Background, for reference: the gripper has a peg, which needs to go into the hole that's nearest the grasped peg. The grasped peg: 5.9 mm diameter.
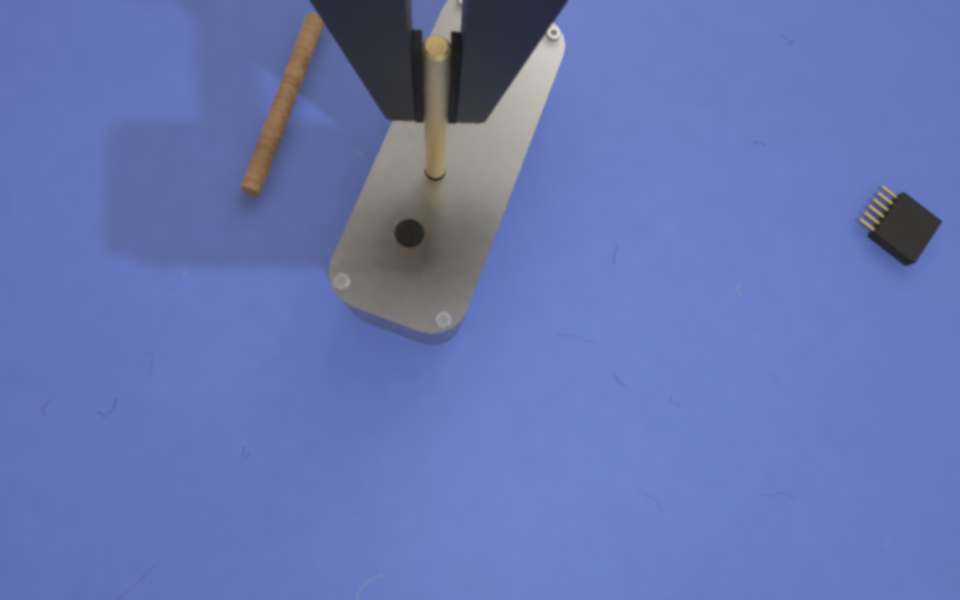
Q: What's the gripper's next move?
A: It's lined up and straight, so slide it straight in.

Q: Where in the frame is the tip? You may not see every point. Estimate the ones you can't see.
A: (435, 169)

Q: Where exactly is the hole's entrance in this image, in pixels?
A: (435, 171)

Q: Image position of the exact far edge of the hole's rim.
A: (435, 161)

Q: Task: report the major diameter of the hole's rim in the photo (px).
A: 21

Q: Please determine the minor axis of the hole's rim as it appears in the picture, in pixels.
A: 19

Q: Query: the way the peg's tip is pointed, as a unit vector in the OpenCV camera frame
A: [-0.08, 0.19, 0.98]

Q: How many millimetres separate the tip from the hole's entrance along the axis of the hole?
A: 1.4 mm

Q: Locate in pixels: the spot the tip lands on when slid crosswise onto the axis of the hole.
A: (435, 169)

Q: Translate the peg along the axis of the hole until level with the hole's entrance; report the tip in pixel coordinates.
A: (435, 171)
